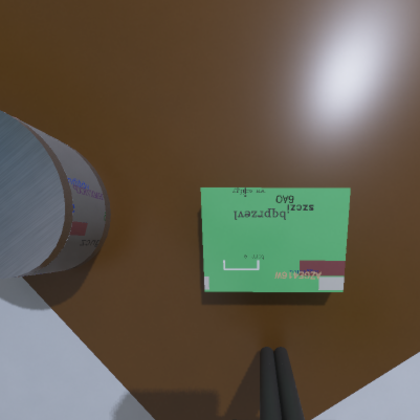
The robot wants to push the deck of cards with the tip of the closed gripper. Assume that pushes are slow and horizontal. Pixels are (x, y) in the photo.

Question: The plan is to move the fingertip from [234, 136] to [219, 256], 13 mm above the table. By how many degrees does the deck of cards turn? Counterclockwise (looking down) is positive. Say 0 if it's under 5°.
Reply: 44
